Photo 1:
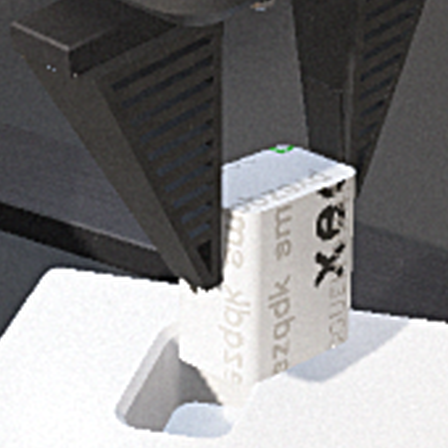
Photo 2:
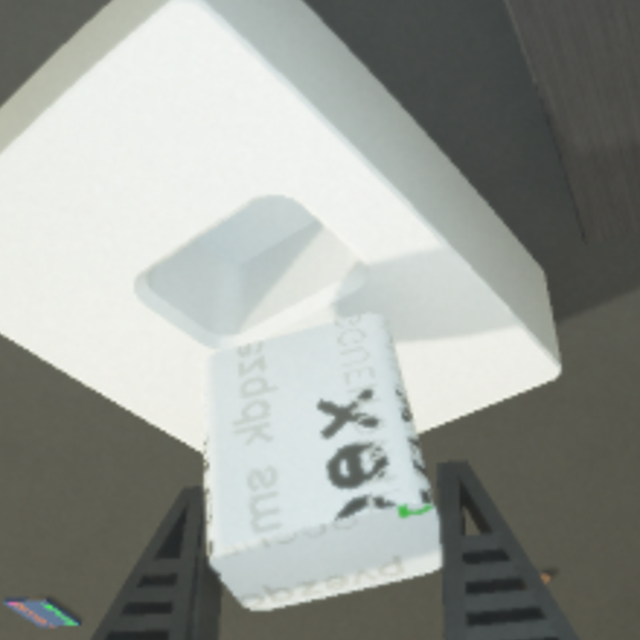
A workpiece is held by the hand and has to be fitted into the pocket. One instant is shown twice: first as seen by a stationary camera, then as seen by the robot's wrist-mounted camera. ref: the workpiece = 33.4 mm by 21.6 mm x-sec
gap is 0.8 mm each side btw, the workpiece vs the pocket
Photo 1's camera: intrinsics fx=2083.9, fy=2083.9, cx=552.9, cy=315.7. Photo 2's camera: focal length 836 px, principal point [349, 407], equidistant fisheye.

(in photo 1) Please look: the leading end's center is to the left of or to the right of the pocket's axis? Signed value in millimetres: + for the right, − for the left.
14.6
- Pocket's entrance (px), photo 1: [197, 377]
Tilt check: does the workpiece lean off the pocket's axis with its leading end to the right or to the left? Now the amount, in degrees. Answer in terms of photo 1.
Left, 4.2 deg
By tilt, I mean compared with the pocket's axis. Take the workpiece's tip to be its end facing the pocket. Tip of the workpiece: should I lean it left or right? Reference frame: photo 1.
Right.
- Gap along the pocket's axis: 11.3 mm
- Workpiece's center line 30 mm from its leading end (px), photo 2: [325, 517]
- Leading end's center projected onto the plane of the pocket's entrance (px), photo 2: [306, 325]
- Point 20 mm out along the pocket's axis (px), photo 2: [238, 372]
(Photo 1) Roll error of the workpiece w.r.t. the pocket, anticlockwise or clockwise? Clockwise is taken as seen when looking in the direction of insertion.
Clockwise
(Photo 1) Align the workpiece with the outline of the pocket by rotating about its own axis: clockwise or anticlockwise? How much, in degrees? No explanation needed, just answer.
Anticlockwise, 26.2 deg
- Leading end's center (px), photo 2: [304, 374]
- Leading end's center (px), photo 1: [265, 345]
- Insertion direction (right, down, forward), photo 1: [-0.03, 0.81, 0.59]
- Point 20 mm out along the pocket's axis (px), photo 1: [191, 301]
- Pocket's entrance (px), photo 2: [248, 280]
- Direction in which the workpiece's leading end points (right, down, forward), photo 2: [-0.14, -0.76, 0.64]
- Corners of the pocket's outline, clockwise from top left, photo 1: [173, 322], [274, 337], [223, 436], [116, 419]
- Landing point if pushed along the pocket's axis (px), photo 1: [267, 387]
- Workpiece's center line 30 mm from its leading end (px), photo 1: [267, 214]
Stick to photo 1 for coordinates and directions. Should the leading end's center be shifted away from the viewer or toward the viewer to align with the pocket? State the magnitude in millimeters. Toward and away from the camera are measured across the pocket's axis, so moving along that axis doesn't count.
Away, 5.4 mm
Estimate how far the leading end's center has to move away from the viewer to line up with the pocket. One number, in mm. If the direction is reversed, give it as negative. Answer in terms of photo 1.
5.4
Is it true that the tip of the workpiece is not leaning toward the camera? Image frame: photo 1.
No
